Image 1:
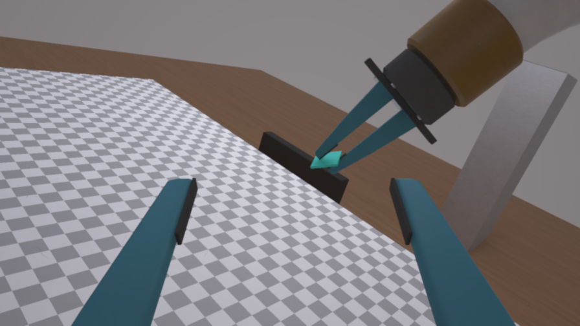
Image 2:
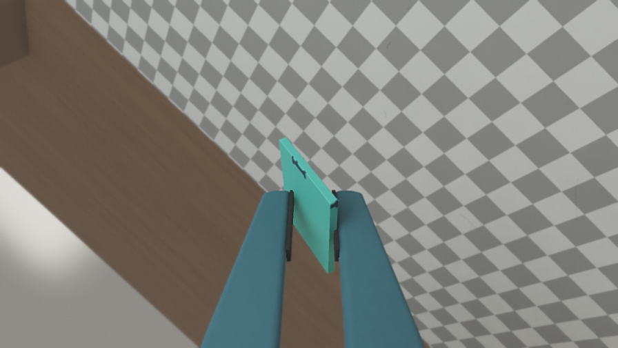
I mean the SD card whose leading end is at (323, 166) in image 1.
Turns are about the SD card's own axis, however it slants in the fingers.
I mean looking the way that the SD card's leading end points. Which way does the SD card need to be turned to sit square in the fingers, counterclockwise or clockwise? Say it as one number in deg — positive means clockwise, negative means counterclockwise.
31
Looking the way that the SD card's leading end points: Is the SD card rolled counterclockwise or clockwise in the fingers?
counterclockwise
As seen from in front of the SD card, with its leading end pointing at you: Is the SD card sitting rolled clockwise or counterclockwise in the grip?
clockwise
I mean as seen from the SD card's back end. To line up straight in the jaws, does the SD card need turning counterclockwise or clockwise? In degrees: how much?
clockwise, 31°
